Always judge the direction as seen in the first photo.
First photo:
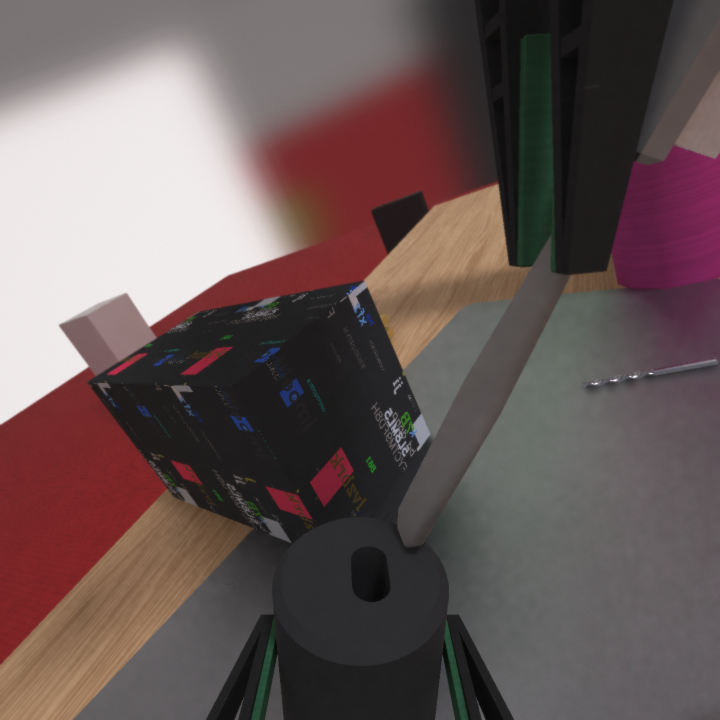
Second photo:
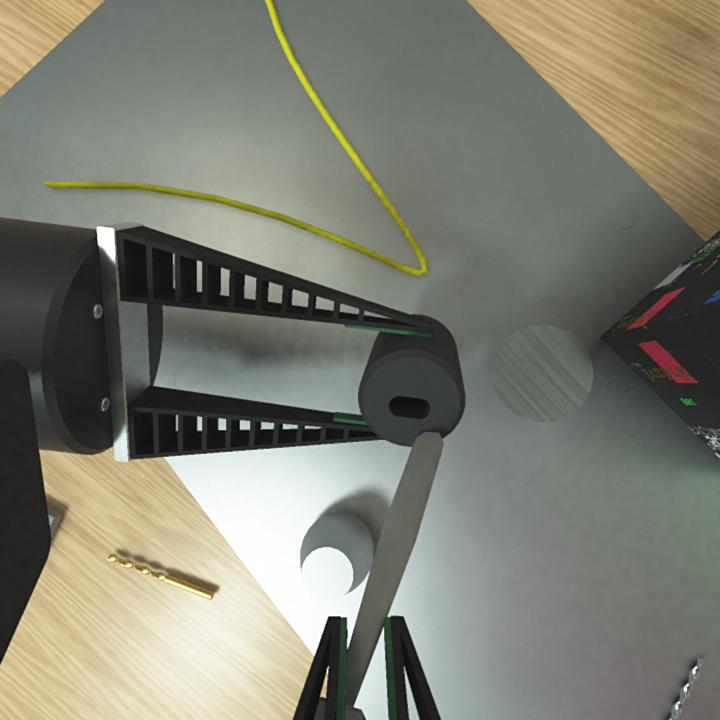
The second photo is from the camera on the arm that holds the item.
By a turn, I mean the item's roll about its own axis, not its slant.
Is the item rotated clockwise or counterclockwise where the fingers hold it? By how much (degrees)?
counterclockwise, 14 degrees
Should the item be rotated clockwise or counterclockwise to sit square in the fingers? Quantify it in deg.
clockwise, 14 degrees
